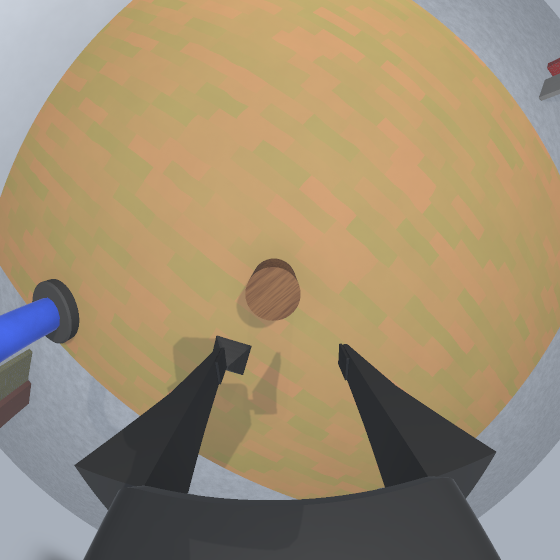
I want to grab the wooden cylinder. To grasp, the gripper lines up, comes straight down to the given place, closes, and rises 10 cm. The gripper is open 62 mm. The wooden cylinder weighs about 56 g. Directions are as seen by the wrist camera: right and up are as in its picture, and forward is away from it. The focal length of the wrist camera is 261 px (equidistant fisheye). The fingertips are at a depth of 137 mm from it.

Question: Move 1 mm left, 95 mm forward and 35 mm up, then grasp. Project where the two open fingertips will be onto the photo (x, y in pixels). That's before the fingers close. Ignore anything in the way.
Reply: (245, 288) and (314, 286)

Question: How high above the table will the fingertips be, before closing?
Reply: 36 mm

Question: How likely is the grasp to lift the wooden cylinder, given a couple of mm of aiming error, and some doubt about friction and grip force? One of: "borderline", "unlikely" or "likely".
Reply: likely

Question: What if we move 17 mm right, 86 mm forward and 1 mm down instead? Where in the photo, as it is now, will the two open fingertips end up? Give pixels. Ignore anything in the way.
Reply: (264, 329) and (335, 326)

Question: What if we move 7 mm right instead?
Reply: (238, 357) and (350, 353)
